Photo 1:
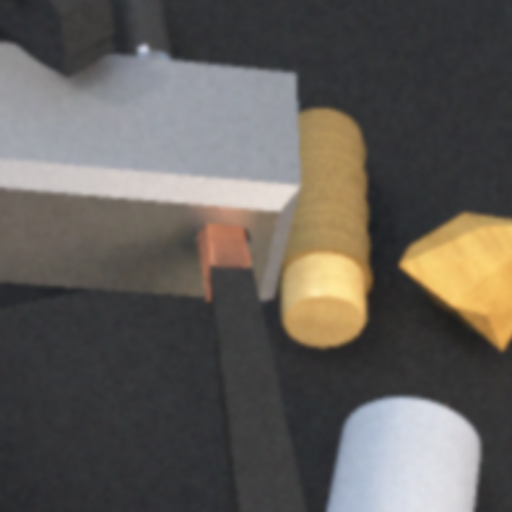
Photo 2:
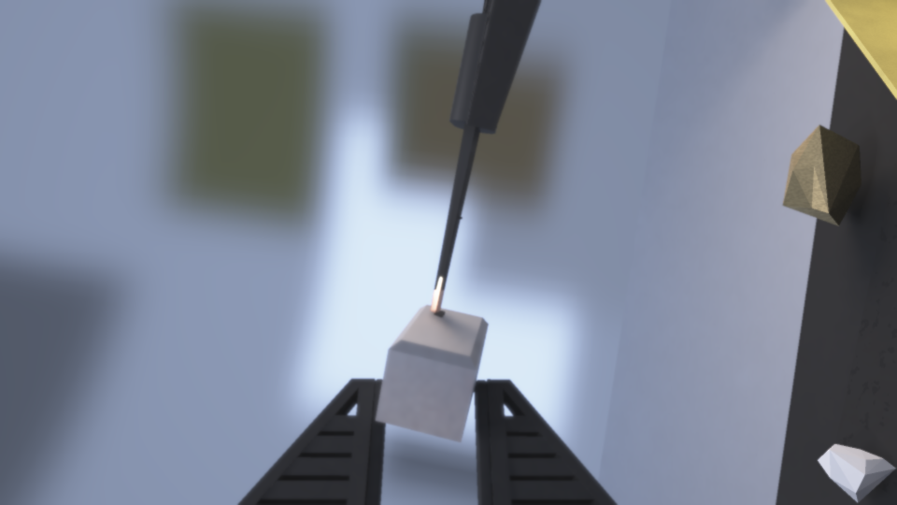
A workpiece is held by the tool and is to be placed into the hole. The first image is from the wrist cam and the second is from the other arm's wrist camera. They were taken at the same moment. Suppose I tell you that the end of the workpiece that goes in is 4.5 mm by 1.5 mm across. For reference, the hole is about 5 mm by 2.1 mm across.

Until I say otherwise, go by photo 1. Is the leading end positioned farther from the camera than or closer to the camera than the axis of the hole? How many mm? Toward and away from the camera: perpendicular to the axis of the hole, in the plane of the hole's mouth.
Closer, 1.1 mm
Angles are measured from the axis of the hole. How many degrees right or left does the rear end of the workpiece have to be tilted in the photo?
7° left.
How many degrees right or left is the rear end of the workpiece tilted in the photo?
7° right.
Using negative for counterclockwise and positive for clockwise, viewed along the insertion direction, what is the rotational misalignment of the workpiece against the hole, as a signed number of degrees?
+6°
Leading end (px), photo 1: [222, 229]
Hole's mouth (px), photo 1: [224, 234]
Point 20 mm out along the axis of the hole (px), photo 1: [224, 421]
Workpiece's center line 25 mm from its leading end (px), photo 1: [262, 470]
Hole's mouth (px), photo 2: [439, 313]
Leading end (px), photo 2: [434, 310]
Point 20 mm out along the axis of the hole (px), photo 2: [456, 225]
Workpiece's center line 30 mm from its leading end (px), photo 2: [462, 176]
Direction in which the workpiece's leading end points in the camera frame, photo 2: [-0.20, 0.98, 0.07]
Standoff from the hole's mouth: 0.4 mm
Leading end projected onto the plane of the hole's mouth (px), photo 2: [434, 312]
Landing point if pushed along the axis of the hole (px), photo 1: [222, 226]
